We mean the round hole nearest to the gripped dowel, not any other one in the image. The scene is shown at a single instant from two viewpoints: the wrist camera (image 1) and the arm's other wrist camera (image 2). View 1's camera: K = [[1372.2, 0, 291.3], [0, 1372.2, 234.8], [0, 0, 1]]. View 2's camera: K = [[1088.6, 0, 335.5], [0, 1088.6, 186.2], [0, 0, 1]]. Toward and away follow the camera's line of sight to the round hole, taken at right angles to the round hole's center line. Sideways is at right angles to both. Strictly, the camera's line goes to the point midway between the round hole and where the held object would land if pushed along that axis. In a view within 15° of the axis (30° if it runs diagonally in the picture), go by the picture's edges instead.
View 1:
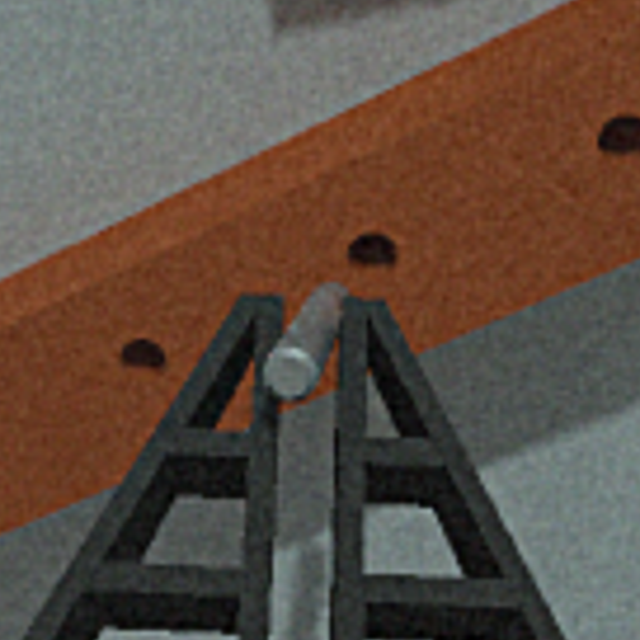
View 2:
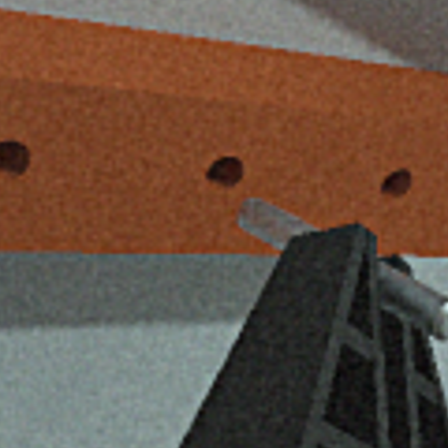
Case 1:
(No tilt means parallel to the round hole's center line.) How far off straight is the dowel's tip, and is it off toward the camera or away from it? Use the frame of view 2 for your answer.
6°, away from the camera

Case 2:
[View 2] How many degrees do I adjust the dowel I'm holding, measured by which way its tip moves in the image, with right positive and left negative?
16°

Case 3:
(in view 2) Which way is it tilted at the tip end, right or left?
left

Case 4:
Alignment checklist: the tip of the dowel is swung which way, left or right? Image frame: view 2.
left

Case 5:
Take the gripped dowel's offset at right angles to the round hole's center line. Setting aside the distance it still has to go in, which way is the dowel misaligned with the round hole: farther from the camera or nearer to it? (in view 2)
Nearer

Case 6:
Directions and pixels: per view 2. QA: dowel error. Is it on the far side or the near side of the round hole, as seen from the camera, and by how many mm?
Near side, 3.7 mm

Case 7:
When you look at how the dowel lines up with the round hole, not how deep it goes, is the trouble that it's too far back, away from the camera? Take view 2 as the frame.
No
